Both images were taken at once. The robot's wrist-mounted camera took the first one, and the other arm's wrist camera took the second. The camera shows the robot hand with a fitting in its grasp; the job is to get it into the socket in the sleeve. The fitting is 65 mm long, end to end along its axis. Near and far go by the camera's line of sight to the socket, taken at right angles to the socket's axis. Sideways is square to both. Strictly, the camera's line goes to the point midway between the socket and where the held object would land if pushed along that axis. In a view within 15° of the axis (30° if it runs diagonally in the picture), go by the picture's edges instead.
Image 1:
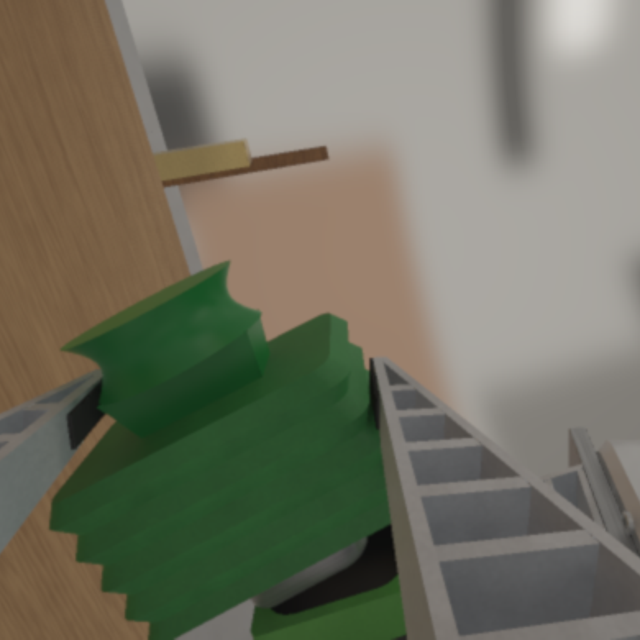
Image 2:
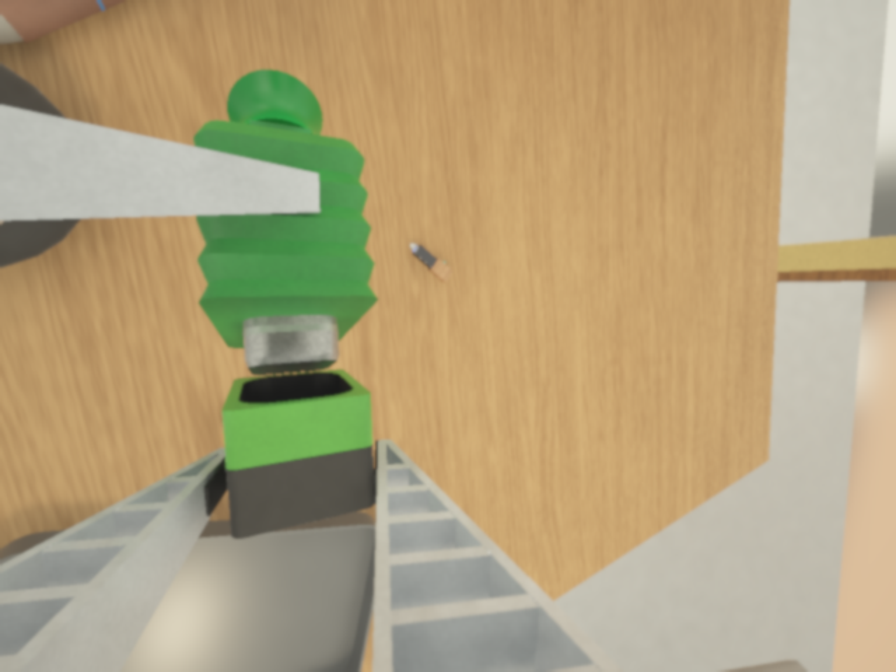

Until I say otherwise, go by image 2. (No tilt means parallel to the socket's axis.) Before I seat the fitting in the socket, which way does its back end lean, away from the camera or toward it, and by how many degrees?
Away from the camera, by 14 degrees.

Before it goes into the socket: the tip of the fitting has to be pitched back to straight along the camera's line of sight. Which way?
Away from the lens

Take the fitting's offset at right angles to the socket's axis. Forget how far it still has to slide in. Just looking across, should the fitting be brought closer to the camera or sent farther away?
closer
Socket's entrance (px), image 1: (337, 553)
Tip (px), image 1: (313, 548)
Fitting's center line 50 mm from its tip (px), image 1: (192, 366)
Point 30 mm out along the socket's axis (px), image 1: (304, 439)
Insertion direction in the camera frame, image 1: [0.19, 0.95, 0.23]
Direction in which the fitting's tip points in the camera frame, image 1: [0.43, 0.87, 0.24]
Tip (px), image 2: (292, 368)
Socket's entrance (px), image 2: (296, 385)
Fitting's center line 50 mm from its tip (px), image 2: (280, 173)
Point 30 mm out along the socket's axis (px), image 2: (288, 252)
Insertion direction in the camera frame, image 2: [0.02, 1.00, 0.09]
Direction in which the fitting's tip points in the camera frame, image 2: [0.12, 0.98, -0.14]
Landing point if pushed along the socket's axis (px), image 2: (293, 381)
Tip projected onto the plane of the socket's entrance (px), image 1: (317, 560)

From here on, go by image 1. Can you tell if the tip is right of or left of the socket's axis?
Left

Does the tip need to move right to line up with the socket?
Yes
